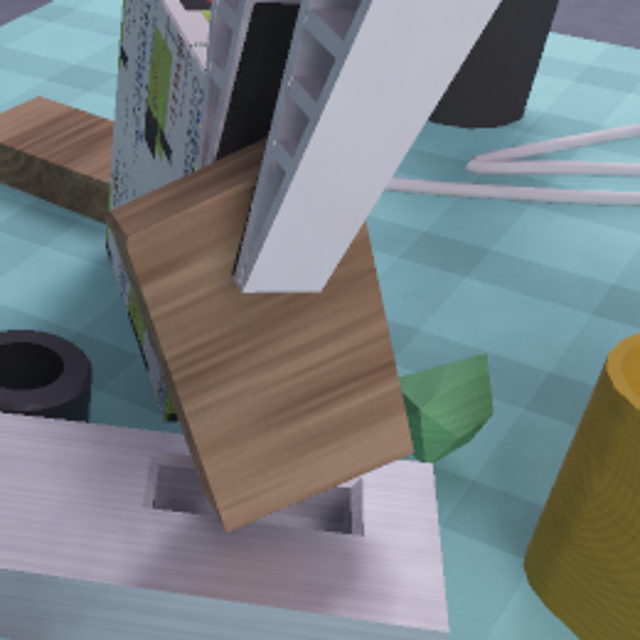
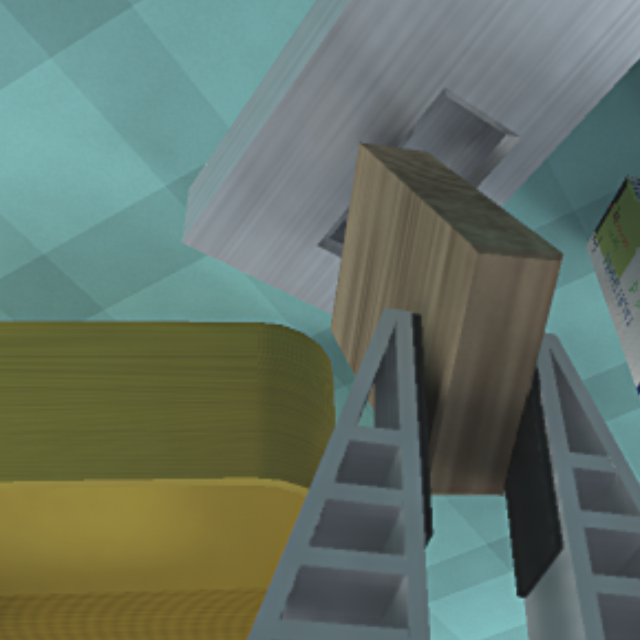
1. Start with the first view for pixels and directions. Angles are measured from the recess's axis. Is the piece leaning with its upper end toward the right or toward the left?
Its upper end is leaning toward the left.
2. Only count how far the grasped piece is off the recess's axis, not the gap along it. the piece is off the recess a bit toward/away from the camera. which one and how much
toward, 3.0 mm
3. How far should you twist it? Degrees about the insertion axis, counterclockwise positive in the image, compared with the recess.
-23
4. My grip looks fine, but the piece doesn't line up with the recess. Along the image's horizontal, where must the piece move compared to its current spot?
To the left of it.
